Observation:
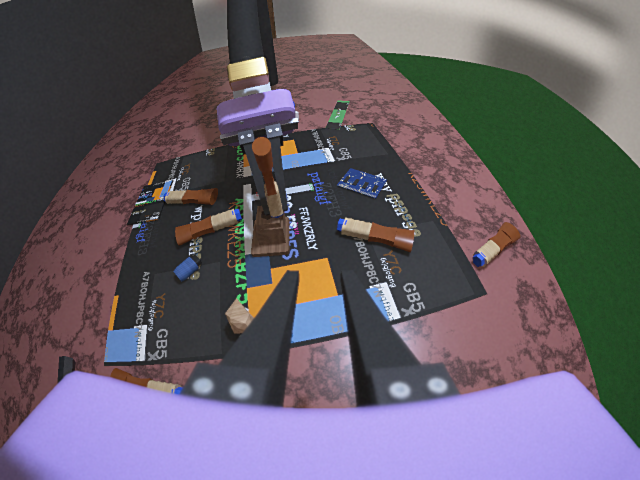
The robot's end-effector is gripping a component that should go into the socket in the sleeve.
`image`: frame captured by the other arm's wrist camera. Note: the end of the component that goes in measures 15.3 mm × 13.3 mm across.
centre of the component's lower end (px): (276, 213)
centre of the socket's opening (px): (268, 213)
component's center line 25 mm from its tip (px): (272, 196)
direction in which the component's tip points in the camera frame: [0.05, 0.60, 0.80]
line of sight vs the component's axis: 44.0°
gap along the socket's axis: 0.5 mm
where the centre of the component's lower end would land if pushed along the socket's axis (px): (276, 213)
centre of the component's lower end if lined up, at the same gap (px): (268, 213)
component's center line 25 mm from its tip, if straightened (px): (272, 195)
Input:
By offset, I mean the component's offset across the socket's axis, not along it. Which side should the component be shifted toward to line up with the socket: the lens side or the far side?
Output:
the far side
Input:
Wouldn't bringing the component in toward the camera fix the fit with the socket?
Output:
No
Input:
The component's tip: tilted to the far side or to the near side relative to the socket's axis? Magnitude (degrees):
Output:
2.5° to the far side
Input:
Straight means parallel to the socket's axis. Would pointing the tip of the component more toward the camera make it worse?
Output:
No
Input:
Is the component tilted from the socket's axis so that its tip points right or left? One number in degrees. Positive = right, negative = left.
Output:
0.8
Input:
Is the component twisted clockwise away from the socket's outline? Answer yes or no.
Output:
No
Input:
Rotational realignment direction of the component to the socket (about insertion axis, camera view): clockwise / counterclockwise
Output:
clockwise
